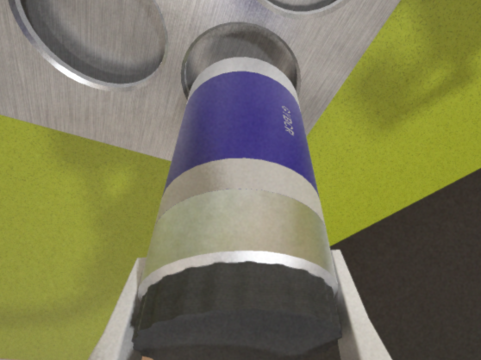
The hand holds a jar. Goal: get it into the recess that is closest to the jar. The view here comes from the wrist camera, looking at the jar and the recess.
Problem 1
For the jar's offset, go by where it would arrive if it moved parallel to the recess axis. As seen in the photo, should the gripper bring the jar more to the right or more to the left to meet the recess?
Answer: It should bring it more to the left.

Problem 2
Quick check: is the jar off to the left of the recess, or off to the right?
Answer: It's off to the right.

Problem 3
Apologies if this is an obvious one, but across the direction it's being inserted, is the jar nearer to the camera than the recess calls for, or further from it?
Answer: further

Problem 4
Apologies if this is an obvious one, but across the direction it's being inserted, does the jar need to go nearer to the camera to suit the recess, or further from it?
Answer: nearer
